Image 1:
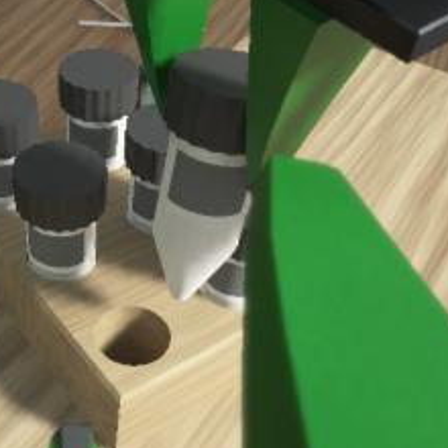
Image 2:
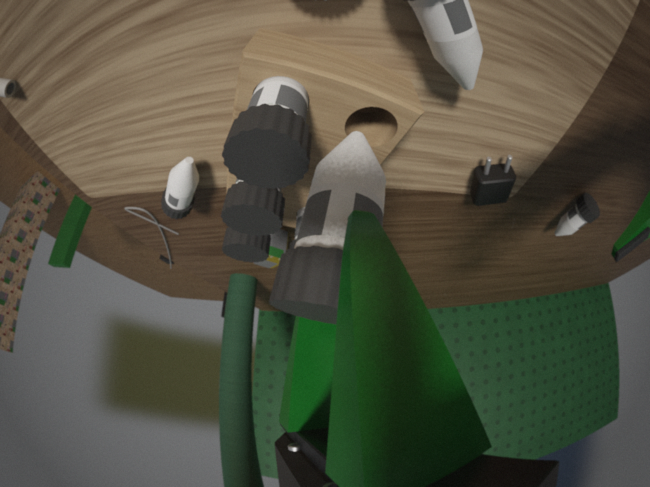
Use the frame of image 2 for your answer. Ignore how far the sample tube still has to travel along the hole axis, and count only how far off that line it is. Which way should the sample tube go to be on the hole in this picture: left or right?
right
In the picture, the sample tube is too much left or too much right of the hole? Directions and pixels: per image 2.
Too much left
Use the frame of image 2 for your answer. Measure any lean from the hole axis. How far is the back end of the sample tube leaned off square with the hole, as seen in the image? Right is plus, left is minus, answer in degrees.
-9°
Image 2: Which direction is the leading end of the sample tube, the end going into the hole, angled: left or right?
right
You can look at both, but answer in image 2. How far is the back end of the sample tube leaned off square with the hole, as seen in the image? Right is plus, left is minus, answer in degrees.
-9°
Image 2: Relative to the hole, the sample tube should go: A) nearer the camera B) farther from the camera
B
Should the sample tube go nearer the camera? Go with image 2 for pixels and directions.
No
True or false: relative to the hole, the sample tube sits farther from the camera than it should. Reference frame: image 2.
False
